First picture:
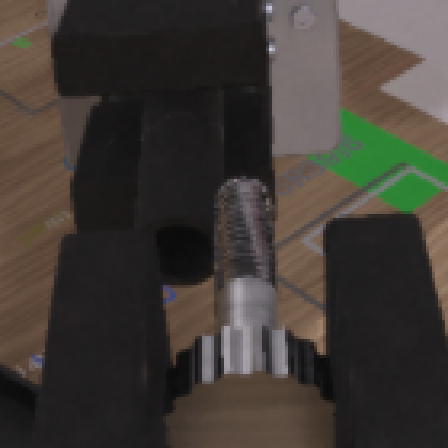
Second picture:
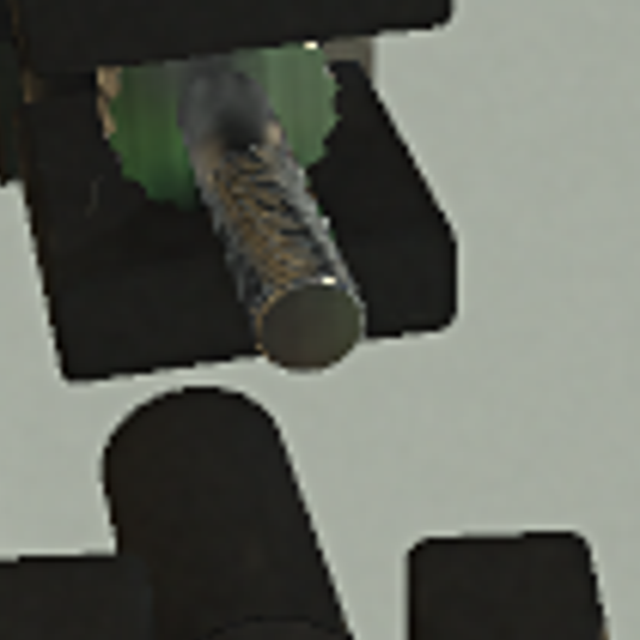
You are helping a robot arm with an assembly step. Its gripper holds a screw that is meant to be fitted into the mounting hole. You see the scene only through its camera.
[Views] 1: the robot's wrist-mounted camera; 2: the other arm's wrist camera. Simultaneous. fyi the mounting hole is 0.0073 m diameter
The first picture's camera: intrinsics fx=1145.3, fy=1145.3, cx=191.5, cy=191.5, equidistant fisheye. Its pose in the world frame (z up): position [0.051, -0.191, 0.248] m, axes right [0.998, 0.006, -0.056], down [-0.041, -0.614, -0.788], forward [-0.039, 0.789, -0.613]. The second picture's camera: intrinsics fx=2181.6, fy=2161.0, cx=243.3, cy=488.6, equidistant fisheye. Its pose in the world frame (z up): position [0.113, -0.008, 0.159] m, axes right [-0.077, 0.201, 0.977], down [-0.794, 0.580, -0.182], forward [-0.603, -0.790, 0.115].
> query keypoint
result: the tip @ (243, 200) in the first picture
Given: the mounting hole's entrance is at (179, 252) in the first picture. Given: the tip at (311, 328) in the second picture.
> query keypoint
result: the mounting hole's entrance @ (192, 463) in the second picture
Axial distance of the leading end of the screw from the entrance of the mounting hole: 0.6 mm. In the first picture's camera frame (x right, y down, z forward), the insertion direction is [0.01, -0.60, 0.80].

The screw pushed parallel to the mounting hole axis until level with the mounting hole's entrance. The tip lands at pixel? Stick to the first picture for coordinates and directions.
(243, 197)
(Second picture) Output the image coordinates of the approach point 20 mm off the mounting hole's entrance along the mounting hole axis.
(138, 274)
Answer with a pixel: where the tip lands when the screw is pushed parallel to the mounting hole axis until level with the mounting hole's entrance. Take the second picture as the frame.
(313, 333)
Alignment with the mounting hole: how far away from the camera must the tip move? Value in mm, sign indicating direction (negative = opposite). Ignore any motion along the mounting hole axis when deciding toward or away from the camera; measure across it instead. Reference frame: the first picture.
7.2
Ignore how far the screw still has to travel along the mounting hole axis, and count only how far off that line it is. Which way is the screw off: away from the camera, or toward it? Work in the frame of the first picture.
toward
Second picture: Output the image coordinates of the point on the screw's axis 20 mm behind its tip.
(240, 154)
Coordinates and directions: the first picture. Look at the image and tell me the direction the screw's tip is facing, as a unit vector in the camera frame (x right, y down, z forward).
[0.01, -0.60, 0.80]
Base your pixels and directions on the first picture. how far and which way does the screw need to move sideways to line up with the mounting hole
6.6 mm left
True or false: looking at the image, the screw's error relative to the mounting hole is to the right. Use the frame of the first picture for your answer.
True
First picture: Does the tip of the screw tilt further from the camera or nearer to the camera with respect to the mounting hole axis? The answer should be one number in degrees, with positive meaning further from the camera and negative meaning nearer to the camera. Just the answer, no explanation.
0
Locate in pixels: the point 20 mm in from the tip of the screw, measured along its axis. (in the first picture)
(248, 339)
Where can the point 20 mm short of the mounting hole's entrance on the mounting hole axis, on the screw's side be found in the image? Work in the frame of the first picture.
(176, 391)
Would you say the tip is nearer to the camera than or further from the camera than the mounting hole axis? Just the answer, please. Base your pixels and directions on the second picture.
nearer
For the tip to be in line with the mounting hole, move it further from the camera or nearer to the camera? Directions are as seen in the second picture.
further
